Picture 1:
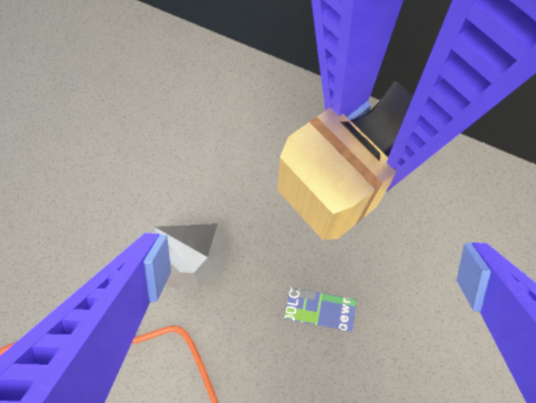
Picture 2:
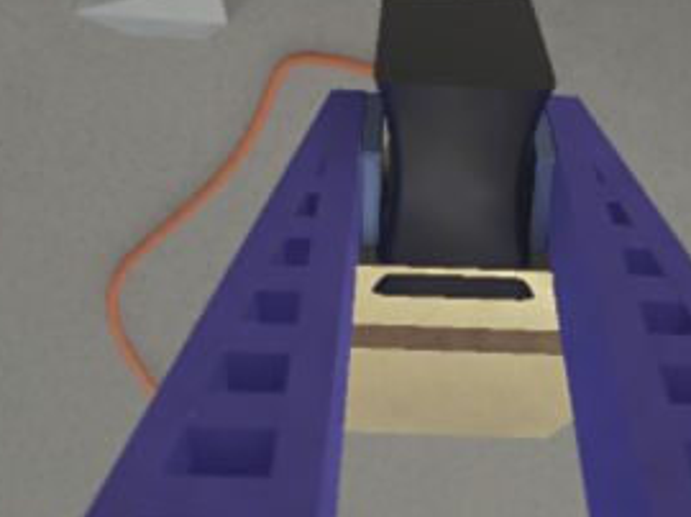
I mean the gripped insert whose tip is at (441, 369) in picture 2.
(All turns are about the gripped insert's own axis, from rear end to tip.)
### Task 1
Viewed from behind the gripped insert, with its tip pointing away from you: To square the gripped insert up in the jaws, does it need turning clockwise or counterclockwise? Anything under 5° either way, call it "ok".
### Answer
ok
